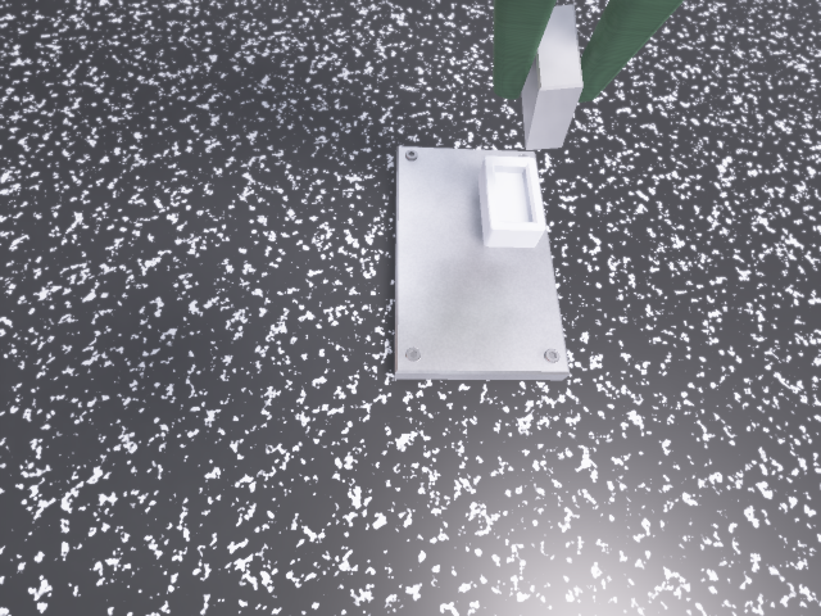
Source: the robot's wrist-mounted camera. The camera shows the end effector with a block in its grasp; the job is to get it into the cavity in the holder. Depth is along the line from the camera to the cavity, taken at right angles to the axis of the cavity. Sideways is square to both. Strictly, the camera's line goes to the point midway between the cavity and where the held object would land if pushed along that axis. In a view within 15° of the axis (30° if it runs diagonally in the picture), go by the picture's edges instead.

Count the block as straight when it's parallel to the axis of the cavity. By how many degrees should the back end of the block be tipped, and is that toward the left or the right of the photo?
5°, toward the right.
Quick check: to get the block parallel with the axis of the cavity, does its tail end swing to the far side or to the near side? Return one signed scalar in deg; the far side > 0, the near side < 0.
16
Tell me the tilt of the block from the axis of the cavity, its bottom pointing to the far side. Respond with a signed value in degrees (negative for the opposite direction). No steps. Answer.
16
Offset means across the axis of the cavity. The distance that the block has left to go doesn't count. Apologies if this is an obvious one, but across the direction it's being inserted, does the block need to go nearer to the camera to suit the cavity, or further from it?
nearer
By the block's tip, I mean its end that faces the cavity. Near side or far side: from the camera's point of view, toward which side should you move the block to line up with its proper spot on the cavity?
Near side
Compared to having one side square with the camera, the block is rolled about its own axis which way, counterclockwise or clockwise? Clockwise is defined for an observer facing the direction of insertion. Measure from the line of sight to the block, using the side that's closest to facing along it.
Counterclockwise
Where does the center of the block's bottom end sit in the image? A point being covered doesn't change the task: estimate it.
(540, 115)
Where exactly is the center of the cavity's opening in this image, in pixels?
(513, 191)
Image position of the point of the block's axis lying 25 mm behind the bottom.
(555, 52)
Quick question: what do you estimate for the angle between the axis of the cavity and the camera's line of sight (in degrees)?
41 degrees
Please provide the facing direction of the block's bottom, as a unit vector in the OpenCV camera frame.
[0.12, 0.22, 0.97]
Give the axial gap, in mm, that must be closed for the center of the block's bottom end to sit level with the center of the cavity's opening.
28.8 mm
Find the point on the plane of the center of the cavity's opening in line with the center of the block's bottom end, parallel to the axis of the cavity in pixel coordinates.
(514, 179)
